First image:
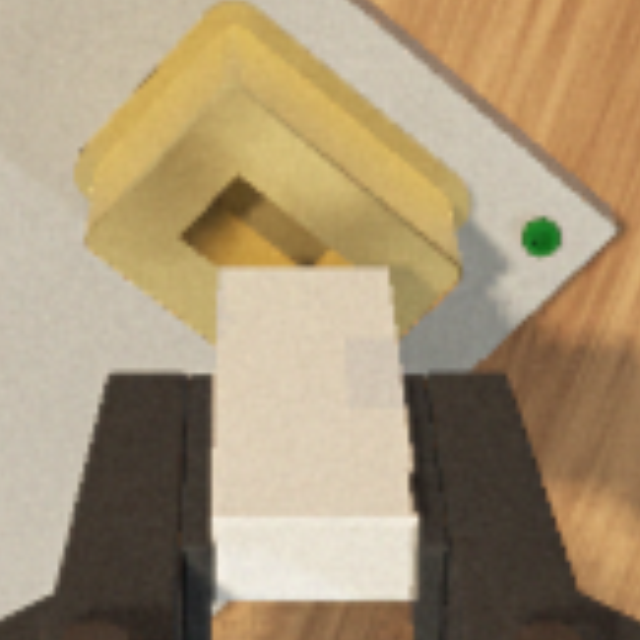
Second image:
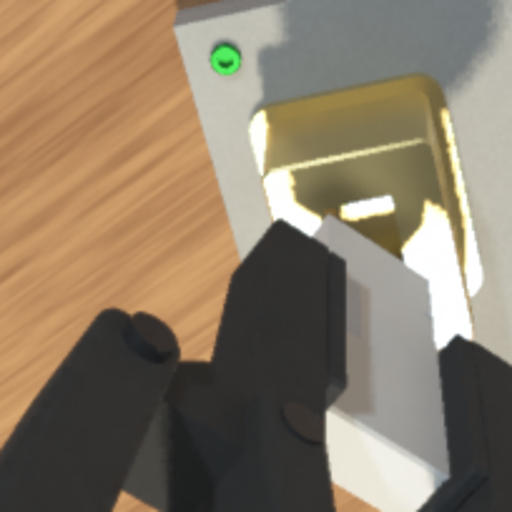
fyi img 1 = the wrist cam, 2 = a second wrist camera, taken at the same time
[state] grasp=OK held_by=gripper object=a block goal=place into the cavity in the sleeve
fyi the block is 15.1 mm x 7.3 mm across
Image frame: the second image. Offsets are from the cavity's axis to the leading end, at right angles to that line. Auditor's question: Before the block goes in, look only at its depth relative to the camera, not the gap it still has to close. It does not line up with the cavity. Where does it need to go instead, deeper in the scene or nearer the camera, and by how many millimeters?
Deeper in the scene, 2.6 mm
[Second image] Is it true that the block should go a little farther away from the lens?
Yes
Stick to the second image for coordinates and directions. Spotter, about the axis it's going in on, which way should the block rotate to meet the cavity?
Clockwise
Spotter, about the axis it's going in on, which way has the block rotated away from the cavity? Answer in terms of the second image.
Counterclockwise
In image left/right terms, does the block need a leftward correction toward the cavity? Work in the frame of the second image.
No
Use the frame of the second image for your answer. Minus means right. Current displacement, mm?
1.2 mm
